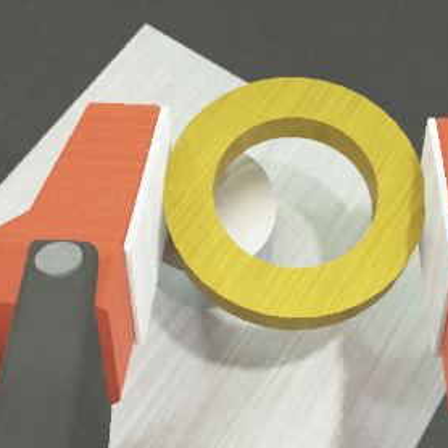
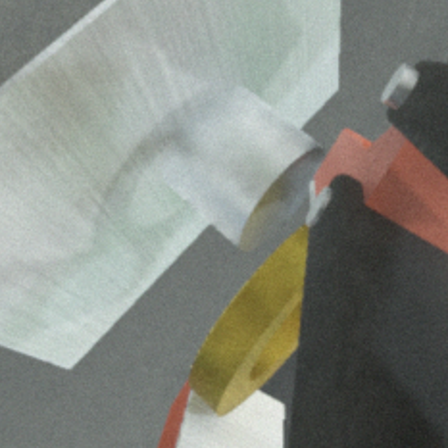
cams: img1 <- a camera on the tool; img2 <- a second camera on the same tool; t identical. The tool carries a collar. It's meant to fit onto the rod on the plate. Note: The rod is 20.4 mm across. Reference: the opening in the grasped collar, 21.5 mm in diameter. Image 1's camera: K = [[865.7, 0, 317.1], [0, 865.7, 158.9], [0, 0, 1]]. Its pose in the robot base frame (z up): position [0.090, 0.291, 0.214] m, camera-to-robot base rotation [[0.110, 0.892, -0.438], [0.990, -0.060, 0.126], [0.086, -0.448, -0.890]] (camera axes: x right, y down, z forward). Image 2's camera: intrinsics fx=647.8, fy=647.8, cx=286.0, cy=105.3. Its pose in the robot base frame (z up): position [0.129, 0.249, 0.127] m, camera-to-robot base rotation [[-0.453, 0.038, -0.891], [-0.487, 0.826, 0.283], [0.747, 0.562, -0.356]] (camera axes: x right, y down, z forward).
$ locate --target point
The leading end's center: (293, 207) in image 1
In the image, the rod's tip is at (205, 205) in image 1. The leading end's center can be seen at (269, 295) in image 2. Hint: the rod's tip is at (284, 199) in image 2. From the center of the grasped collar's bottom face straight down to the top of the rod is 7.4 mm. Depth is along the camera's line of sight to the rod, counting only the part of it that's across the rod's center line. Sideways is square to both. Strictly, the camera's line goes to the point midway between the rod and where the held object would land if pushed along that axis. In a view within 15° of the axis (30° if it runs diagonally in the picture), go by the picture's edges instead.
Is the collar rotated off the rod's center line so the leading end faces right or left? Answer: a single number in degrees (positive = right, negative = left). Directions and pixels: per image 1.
0
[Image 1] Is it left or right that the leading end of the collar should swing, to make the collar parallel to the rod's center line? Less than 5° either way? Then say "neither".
neither
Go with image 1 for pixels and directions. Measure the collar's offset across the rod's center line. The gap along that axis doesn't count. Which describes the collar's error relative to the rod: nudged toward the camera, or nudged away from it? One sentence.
It's nudged toward the camera.
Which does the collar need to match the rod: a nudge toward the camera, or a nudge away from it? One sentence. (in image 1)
It needs a nudge away from the camera.
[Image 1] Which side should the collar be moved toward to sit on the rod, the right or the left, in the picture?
left
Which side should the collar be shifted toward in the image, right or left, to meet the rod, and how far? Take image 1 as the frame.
Left, 12 mm
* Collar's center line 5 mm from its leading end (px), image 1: (295, 191)
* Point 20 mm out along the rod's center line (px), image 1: (200, 140)
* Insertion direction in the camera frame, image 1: [-0.09, 0.45, 0.89]
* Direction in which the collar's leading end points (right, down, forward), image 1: [-0.09, 0.45, 0.89]
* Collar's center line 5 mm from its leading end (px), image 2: (294, 317)
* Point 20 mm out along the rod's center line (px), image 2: (386, 283)
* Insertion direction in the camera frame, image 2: [-0.75, -0.56, 0.36]
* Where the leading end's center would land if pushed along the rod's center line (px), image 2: (234, 263)
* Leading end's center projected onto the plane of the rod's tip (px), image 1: (290, 227)
